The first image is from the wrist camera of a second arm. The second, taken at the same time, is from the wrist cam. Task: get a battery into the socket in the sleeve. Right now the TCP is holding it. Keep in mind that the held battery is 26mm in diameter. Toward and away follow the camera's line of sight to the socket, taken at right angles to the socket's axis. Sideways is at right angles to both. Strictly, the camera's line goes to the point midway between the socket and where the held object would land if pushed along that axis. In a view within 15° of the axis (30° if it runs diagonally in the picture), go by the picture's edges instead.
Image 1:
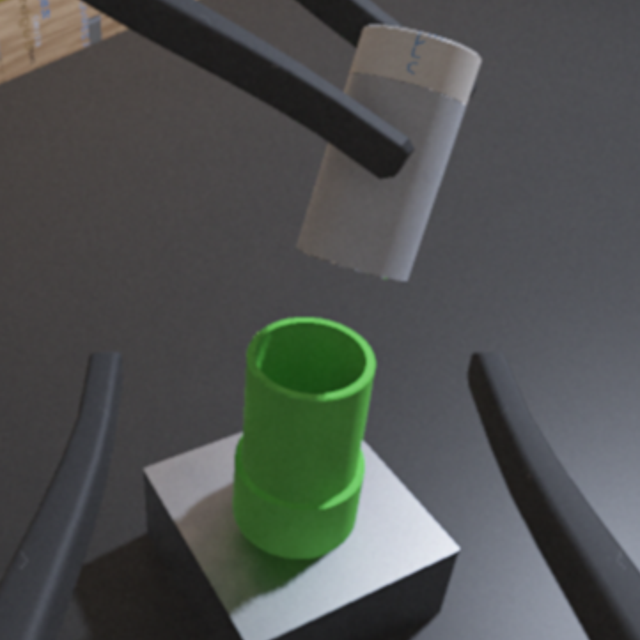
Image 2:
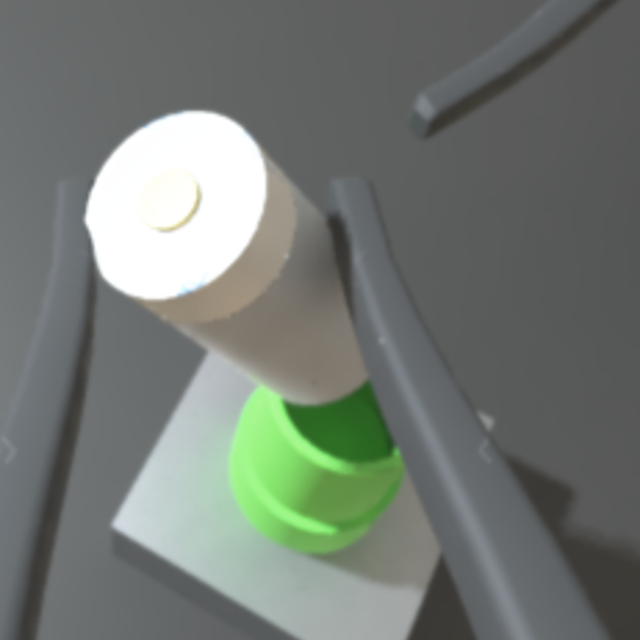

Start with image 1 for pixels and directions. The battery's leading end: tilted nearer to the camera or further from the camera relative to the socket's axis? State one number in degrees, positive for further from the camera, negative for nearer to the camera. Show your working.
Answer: If it were straight, the battery would be seen about 56° from end-on
It's seen about 85° from end-on
Its rear end leans 85 - 56 = 29° further from the camera, so its leading end points nearer to the camera
So: -29

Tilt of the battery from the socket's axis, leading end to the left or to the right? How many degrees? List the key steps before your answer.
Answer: Leading end at (350, 264)
50 mm back along its center line: (422, 43)
If it were straight, that would be at (379, 47)
The difference has a component of 46.6 px to the right
At about 5.01 px/mm, that's 46.6 / 5.01 = 9.3 mm
Its rear end leans asin(9.3 / 50) = 11° that way, so its leading end points to the left
So: Left, 11 degrees

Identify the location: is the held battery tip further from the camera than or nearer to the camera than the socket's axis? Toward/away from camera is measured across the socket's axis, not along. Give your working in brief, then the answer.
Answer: Image 1: leading end at (350, 264), socket at (310, 356)
Image 2: leading end at (314, 325), socket at (352, 388)
Let g be the gap along the axis, d the offset away from image 1's camera, and s the offset to the right in image 1
s ≈ 6.6 mm
In image 1 it looks 21.6 mm out along the axis: 0.77 g + 0.64 d - 0.01 s = 21.6
In image 2 it looks 5.7 mm out along the axis: 0.38 g - 0.76 d + 0.53 s = 5.7
Solving: g = 21.6 mm, d = 7.9 mm
So: Further

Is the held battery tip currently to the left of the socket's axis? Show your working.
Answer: Leading end at (350, 264), socket at (310, 356)
Gap along the axis ≈ 21.7 mm
Pushed straight in, it lands at (340, 338)
Its miss has a component of 28.0 px to the right
Scale that way ≈ 4.22 px/mm
Offset = 28.0 / 4.22 = 6.6 mm
So: No
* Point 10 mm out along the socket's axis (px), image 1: (314, 322)
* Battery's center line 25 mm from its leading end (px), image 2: (251, 270)
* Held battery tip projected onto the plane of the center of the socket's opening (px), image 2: (296, 371)
